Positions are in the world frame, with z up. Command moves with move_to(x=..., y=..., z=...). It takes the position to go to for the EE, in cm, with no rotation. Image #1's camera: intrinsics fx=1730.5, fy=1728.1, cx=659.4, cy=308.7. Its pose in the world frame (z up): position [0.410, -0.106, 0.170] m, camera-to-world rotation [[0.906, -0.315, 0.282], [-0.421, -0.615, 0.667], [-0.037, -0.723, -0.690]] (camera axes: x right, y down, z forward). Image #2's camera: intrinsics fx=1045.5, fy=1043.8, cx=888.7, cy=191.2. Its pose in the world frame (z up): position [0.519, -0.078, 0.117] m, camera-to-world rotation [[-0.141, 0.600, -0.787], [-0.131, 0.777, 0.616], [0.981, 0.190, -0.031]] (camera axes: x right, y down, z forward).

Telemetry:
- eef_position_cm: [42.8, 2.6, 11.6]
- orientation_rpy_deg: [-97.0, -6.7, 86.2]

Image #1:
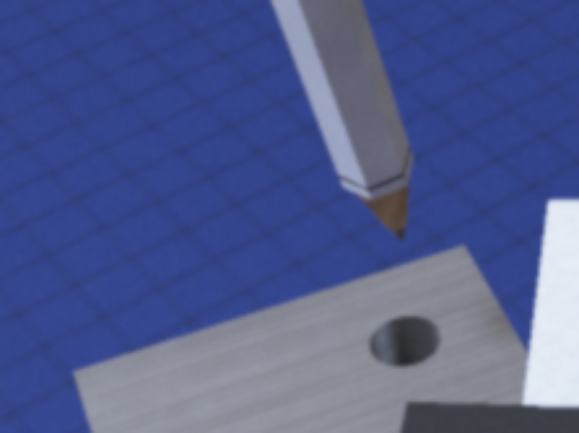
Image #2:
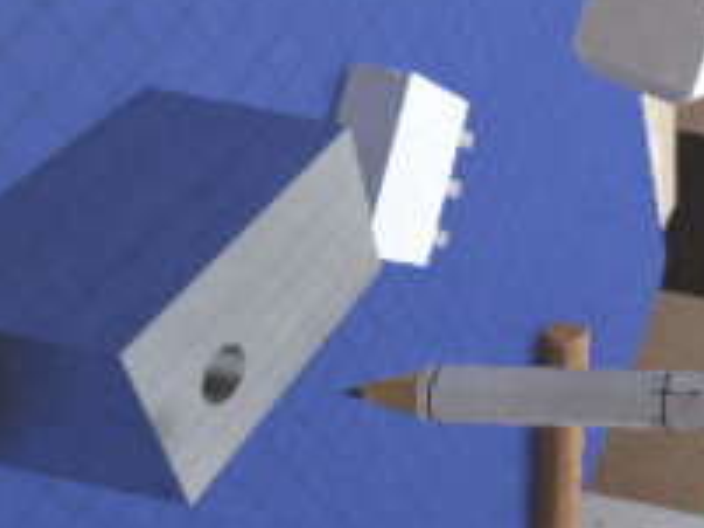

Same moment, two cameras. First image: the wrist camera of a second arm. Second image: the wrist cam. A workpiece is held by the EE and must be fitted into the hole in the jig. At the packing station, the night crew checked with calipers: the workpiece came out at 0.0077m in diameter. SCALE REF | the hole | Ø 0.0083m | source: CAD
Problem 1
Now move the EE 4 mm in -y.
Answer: move_to(x=42.8, y=2.2, z=11.6)
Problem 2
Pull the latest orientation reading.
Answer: [-97.0, -6.7, 86.2]
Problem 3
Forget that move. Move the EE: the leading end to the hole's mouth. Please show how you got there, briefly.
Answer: Now at [42.8, 2.6, 11.6]
Move by [-0.1, 0.3, -1.8]
x: 42.8 - 0.1 = 42.7
y: 2.6 + 0.3 = 2.9
z: 11.6 - 1.8 = 9.8
Answer: move_to(x=42.7, y=2.9, z=9.8)
